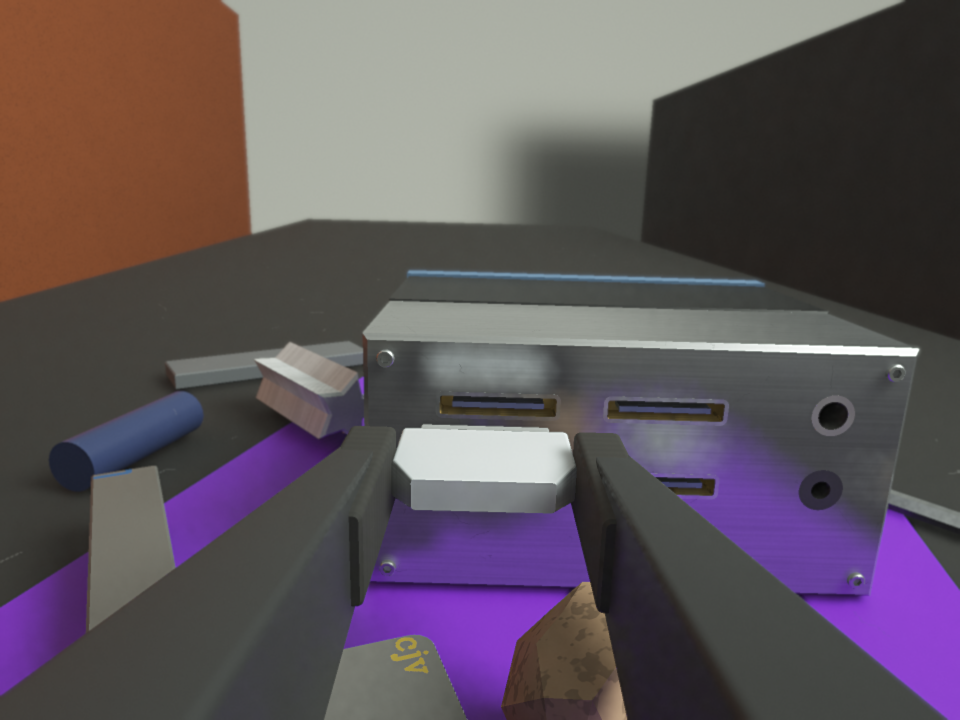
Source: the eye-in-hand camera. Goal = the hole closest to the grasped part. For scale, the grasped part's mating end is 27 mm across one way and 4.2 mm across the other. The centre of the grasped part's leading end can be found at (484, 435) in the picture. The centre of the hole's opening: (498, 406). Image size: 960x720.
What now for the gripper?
Shift the grasped part 3 mm right and 1 mm toward the camera. Then guide it straight in.
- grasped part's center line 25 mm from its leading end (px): (483, 487)
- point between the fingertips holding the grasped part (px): (484, 465)
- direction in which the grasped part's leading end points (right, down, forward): [0.00, -0.26, 0.97]
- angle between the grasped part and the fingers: 0°
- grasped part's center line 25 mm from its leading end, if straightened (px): (483, 486)
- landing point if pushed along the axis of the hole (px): (485, 411)
